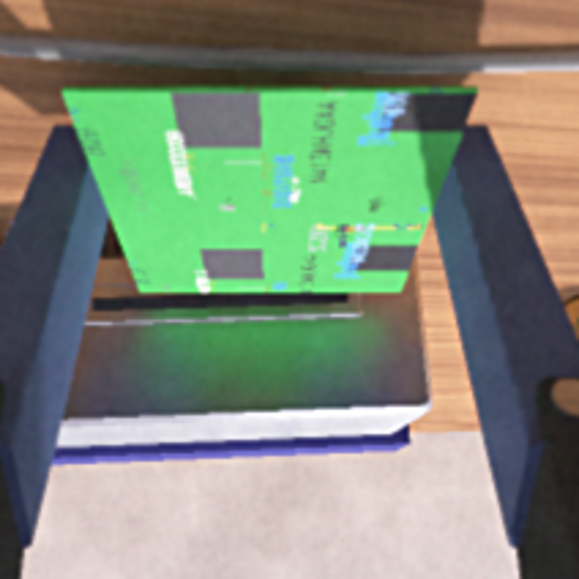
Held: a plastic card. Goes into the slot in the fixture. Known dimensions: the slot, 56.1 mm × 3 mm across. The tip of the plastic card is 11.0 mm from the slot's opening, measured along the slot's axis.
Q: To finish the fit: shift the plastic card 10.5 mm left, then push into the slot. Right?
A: Not yet. Tilt the plastic card's back end 2° right and 4° toward the bottom of the picture, pivoting on its leading end. Twist it 2° counterclockwise, as seen from its back end. Then make that move, and slide it straight in.

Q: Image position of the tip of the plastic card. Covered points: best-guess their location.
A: (270, 291)

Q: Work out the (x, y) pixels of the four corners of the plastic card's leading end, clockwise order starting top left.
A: (147, 288), (393, 288), (393, 293), (147, 293)

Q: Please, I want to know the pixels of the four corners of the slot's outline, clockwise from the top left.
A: (91, 297), (347, 289), (348, 303), (90, 311)

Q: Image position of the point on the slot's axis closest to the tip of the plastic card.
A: (219, 288)

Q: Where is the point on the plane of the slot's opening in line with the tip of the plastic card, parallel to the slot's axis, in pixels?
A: (268, 302)

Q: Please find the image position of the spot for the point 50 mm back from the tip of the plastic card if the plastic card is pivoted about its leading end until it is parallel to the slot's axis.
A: (281, 219)
